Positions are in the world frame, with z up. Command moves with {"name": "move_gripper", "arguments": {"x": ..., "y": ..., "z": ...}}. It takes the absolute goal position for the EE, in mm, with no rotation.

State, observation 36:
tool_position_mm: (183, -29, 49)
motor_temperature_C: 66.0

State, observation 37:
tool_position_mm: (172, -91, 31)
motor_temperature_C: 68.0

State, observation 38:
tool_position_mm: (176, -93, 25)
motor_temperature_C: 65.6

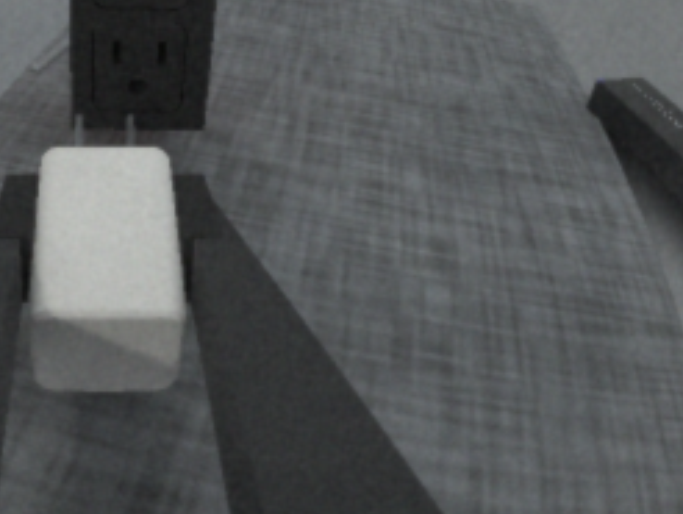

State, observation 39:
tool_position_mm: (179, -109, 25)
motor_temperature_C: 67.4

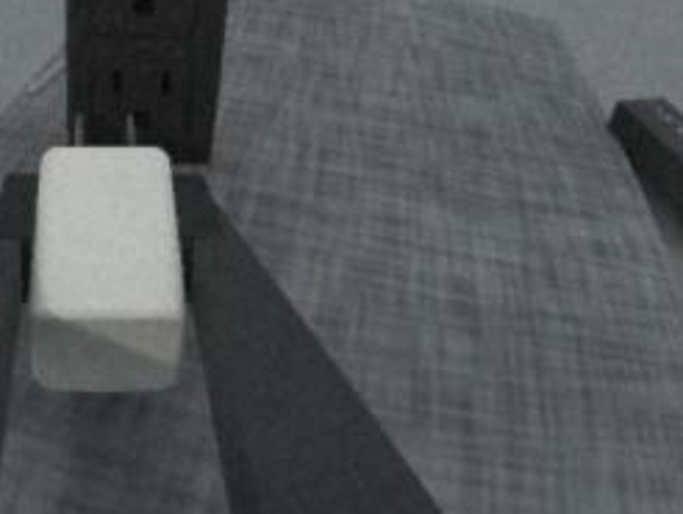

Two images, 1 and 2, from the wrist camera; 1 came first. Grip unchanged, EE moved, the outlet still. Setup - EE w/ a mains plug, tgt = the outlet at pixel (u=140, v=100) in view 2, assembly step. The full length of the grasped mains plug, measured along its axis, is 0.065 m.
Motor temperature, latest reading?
67.4 C

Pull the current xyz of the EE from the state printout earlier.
(179, -109, 25)
